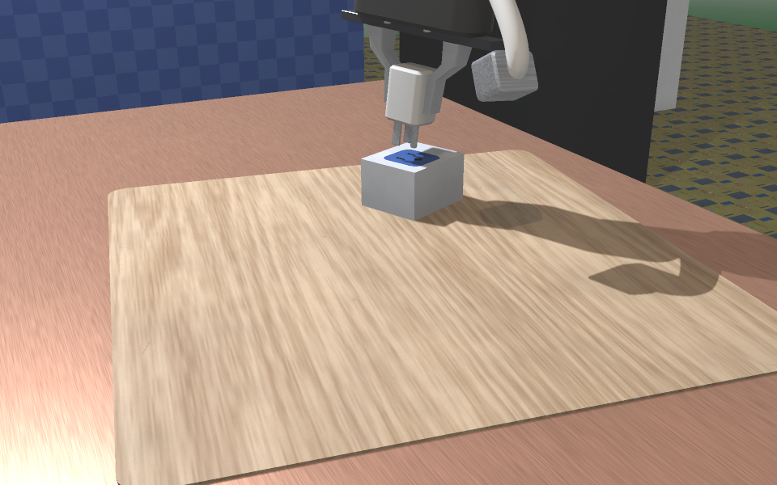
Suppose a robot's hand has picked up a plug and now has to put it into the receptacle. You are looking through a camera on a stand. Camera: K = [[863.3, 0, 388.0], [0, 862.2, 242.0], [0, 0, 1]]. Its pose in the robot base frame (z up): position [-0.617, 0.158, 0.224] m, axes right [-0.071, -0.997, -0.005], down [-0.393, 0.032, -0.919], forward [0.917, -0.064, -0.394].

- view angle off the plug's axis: 75 deg
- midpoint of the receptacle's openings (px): [411, 157]
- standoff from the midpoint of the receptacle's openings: 10.2 mm
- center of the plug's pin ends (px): [407, 145]
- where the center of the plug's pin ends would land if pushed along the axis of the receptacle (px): [407, 159]
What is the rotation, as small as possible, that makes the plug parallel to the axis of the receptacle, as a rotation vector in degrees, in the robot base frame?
[-6, -1, 0]
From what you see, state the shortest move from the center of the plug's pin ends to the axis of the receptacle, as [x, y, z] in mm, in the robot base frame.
[3.2, -3.8, 0.0]
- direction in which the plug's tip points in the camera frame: [-0.10, 0.92, 0.37]
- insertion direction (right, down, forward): [0.00, 0.92, 0.39]
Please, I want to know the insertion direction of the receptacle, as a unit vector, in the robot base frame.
[0.00, 0.00, -1.00]
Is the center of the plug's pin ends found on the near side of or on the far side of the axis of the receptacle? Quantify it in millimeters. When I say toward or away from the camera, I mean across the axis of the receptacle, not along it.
Can't tell exactly from this view: somewhere between 12.0 mm to the near side and 2.0 mm to the near side. A closer look or another angle would help.
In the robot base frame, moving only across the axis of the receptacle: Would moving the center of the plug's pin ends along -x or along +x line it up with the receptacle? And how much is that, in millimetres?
Hard to tell from this view: probably between 3.0 mm -x and 7.0 mm +x. I'd look again from closer, or from another side.
